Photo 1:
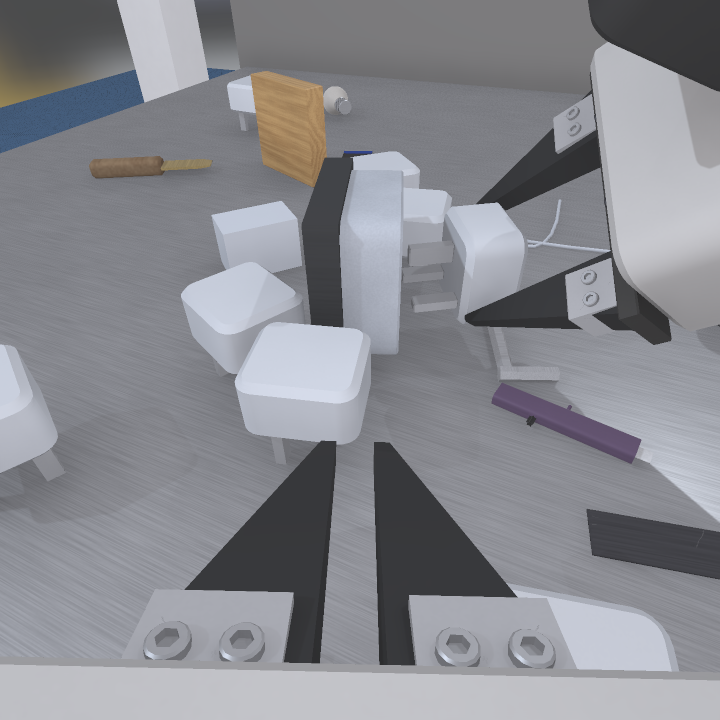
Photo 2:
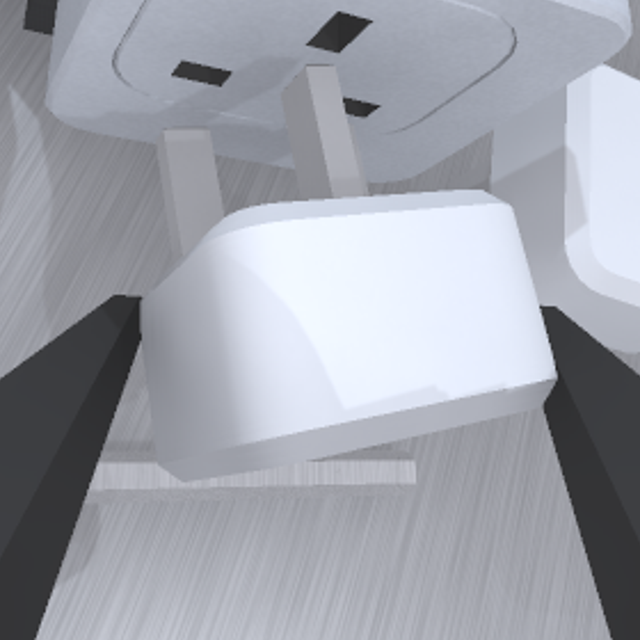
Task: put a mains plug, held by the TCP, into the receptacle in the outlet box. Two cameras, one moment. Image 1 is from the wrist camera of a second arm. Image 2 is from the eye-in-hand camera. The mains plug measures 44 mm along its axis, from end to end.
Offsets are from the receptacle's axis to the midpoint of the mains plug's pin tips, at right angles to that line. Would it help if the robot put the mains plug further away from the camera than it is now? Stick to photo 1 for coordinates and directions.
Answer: No
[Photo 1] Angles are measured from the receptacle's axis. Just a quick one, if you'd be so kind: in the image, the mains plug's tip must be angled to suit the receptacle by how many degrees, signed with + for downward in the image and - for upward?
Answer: -7°
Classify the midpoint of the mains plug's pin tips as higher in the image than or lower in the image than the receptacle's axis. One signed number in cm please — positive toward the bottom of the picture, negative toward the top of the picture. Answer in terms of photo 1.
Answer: +0.6
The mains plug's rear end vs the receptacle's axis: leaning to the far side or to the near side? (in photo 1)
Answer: far side
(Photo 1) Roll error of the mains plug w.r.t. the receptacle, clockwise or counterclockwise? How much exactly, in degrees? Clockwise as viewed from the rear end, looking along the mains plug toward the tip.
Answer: counterclockwise, 2°
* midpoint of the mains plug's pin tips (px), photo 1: (407, 271)
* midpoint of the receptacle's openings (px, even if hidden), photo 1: (401, 256)
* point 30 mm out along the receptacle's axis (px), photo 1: (474, 257)
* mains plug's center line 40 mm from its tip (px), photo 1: (498, 261)
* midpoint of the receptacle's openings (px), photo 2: (310, 60)
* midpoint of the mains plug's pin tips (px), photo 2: (283, 101)
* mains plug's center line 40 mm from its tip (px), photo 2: (345, 414)
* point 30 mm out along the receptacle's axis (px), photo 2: (309, 295)
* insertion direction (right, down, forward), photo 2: [-0.01, -0.92, 0.38]
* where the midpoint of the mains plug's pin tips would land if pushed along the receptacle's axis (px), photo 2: (283, 81)
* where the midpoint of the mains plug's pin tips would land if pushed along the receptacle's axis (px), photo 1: (400, 270)
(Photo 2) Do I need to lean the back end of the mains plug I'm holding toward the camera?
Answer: Yes.
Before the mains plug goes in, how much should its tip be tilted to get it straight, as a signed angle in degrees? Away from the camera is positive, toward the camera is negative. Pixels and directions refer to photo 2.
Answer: +4°
